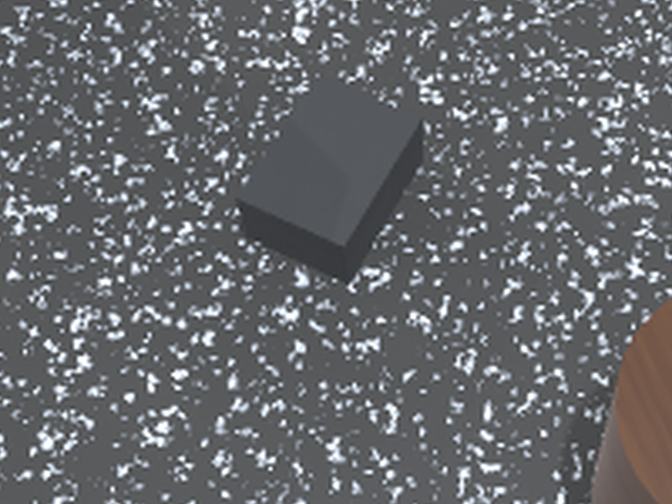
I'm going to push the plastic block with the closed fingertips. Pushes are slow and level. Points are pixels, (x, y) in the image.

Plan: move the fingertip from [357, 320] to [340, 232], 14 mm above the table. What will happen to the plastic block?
It slides along with almost no turn.
